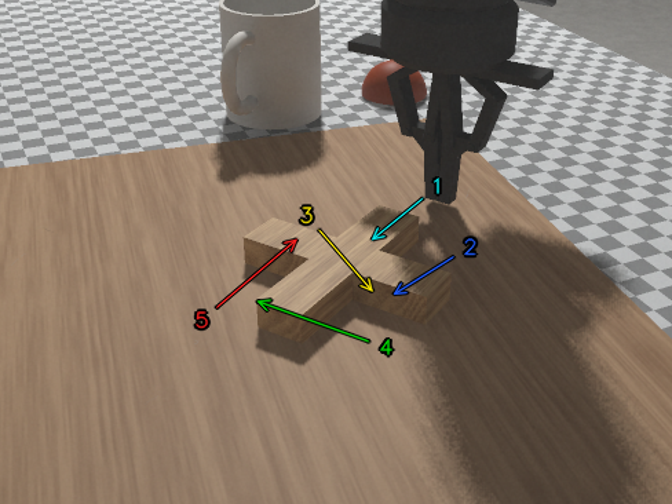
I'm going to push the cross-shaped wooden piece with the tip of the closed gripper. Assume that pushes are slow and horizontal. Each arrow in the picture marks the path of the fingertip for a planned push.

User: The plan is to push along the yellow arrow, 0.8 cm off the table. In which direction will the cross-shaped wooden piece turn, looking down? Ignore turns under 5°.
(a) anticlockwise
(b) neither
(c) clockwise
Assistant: c
